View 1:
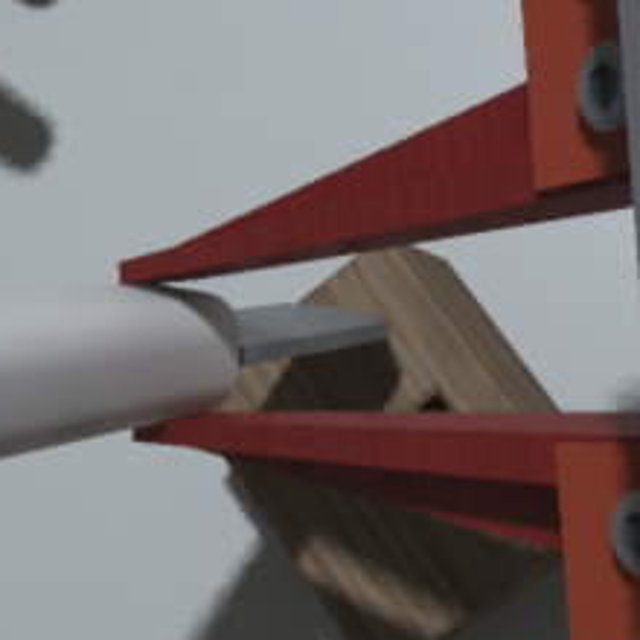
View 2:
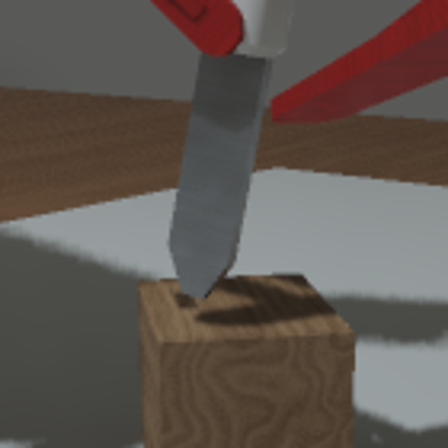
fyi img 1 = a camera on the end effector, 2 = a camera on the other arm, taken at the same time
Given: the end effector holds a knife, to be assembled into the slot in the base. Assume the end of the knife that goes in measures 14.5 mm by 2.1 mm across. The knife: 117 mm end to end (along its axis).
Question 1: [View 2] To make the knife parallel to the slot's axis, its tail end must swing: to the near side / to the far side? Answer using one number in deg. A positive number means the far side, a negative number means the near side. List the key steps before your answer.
If it were straight, the knife would be seen about 76° from end-on
It's seen about 79° from end-on
Its tail end leans 79 - 76 = 3° to the far side, so its tip points to the near side
=> -3

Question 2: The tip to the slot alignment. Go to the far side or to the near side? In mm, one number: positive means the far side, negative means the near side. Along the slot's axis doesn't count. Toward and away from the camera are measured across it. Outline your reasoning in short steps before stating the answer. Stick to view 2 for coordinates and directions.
View 2: tip at (193, 296), slot at (186, 297)
View 1: tip at (363, 315), slot at (461, 450)
Let g be the gap along the axis, d the offset away from view 2's camera, and s the offset to the right in view 2
s ≈ 1.3 mm
In view 2 it looks 0.3 mm out along the axis: 0.97 g + 0.24 d = 0.3
In view 1 it looks -17.9 mm across the axis (down is positive): 0.9 d + 0.44 s = -17.9
Solving: g = 5.4 mm, d = -20.5 mm
=> 20.5

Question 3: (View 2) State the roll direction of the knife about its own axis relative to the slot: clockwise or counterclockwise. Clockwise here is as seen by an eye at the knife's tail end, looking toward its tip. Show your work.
Across its tip, its midline runs from (183, 292) to (203, 299)
Matched to the slot, that would run from (191, 293) to (195, 299)
So it's rolled about 43° counterclockwise
=> Counterclockwise

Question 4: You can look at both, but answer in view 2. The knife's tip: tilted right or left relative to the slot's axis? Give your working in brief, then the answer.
Tip at (193, 296)
30 mm back along its center line: (222, 134)
If it were straight, that would be at (190, 131)
The difference has a component of 32.3 px right
At about 5.62 px/mm, that's 32.3 / 5.62 = 5.7 mm
Its tail end leans asin(5.7 / 30) = 11° that way, so its tip points left
=> Left

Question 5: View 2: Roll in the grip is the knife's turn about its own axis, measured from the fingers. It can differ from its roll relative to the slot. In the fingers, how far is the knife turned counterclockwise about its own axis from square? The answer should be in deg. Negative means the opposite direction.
-14
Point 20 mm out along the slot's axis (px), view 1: (421, 453)
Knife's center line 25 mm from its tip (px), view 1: (271, 330)
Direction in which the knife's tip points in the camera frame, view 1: [0.55, -0.10, 0.83]
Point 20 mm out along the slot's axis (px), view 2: (184, 198)
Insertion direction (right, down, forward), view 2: [0.00, 0.96, 0.28]
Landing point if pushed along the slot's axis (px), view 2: (194, 324)
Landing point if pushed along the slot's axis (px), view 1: (375, 318)
